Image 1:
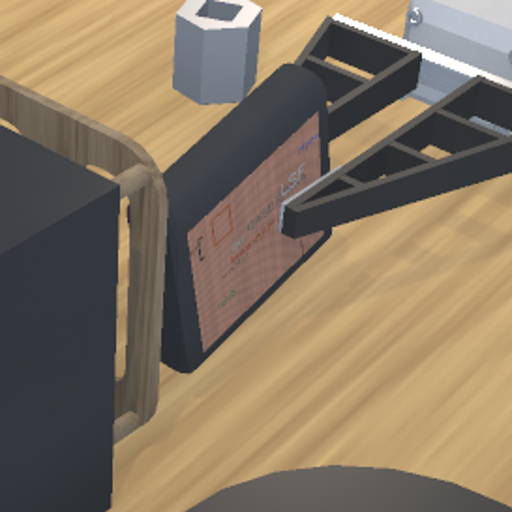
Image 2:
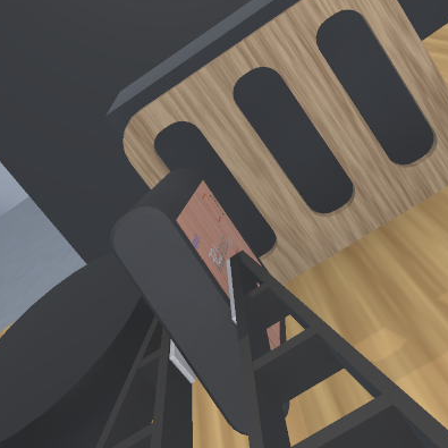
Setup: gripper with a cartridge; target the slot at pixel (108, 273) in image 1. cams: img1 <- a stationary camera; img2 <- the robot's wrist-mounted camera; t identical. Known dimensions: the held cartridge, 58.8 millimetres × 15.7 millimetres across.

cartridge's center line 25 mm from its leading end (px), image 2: x=214, y=269

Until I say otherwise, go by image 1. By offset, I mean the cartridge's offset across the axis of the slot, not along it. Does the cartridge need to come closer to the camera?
Yes.

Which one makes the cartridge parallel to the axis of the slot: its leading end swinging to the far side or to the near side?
near side
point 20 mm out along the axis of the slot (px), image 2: x=218, y=221
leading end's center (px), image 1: x=158, y=295
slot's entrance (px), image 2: x=216, y=195
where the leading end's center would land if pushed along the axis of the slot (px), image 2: x=220, y=225
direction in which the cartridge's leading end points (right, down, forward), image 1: [-0.68, 0.65, -0.33]

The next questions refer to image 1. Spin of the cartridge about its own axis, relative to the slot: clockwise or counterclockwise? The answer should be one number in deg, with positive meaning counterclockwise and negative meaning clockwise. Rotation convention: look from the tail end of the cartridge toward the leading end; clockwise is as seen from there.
1

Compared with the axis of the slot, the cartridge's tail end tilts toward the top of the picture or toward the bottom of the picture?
up

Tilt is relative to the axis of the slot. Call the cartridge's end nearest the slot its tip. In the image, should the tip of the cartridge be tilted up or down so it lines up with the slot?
up
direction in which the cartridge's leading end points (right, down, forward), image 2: [0.12, -0.06, 0.99]
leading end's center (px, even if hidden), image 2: x=222, y=243
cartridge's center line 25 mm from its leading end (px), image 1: x=222, y=235
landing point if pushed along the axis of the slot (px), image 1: x=124, y=317
